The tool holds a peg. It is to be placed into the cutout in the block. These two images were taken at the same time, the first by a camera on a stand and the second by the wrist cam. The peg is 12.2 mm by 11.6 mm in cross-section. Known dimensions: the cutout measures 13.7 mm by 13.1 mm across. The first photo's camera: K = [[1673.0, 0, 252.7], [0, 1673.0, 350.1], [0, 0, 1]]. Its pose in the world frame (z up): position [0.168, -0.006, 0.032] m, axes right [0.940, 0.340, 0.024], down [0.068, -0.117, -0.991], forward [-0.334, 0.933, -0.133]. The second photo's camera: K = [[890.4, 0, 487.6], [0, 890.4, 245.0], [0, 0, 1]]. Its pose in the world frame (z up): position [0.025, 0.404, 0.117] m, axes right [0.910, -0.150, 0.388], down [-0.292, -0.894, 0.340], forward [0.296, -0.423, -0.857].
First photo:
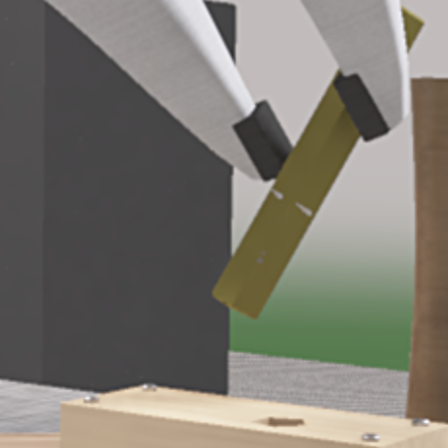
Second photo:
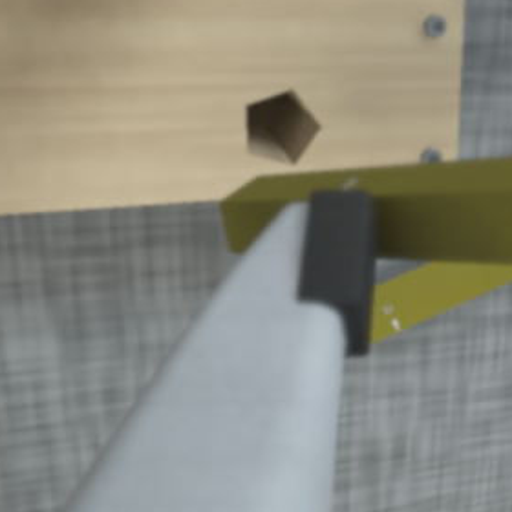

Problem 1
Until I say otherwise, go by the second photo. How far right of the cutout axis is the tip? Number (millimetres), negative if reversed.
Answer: -9.6
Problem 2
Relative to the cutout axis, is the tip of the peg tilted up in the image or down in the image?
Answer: down
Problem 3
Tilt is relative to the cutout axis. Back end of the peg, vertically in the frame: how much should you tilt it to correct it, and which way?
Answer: 14°, down
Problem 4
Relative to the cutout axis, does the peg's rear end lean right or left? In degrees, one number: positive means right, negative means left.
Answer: 24
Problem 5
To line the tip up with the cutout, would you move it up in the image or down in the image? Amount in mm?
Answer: 6.4 mm up
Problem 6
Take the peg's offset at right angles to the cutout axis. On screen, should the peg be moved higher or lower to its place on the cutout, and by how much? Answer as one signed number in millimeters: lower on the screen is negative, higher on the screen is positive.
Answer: +6.4 mm
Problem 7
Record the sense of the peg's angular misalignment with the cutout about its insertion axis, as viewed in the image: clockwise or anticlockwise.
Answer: anticlockwise
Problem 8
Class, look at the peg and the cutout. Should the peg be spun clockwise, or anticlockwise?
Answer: clockwise
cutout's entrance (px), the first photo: [280, 422]
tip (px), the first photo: [234, 308]
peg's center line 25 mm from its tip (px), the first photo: [287, 214]
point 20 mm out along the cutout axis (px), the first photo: [282, 338]
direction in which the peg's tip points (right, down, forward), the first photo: [-0.49, 0.86, 0.10]
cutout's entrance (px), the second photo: [280, 128]
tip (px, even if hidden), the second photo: [253, 219]
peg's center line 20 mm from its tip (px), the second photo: [333, 218]
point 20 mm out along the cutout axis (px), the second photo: [305, 157]
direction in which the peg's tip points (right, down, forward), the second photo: [-0.71, -0.01, 0.70]
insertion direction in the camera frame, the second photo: [-0.39, -0.34, 0.86]
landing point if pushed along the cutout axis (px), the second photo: [228, 170]
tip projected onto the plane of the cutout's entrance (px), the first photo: [231, 421]
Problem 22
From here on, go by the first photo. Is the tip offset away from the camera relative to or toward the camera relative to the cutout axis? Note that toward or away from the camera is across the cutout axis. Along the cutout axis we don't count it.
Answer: toward
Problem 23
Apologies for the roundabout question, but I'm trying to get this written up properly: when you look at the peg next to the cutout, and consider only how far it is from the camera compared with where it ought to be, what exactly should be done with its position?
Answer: Move it farther from the camera
